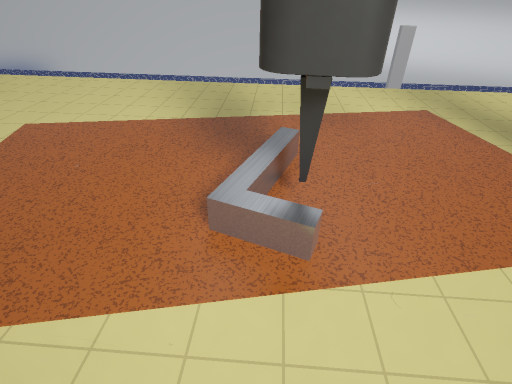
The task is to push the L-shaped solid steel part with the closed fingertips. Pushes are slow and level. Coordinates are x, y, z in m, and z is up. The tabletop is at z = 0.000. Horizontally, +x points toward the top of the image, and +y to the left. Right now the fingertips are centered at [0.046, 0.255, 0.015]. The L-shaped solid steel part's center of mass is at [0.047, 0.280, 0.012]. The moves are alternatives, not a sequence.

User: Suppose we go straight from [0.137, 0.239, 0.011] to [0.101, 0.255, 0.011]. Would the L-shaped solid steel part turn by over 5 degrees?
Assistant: No

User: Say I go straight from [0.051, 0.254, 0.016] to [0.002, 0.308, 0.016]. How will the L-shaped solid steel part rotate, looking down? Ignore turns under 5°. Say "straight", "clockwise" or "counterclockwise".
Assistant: clockwise

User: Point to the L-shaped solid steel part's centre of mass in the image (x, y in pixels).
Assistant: [265, 182]

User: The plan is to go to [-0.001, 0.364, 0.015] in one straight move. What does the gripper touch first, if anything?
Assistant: The L-shaped solid steel part

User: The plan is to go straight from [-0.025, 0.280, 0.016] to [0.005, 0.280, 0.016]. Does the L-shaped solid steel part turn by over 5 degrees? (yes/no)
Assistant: no

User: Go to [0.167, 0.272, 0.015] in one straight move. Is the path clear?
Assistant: No

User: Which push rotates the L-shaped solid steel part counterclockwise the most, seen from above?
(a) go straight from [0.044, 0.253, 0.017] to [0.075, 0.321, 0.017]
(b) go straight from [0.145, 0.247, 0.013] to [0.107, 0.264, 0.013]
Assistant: (a)

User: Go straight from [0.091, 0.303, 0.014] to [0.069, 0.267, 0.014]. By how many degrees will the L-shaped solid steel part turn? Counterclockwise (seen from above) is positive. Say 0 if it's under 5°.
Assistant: -18

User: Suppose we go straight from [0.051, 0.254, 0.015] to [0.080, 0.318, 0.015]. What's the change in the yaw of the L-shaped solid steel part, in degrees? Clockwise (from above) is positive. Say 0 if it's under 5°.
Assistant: -32

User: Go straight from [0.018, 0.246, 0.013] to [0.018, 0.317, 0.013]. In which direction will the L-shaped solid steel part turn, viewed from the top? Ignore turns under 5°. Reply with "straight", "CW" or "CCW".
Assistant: CW
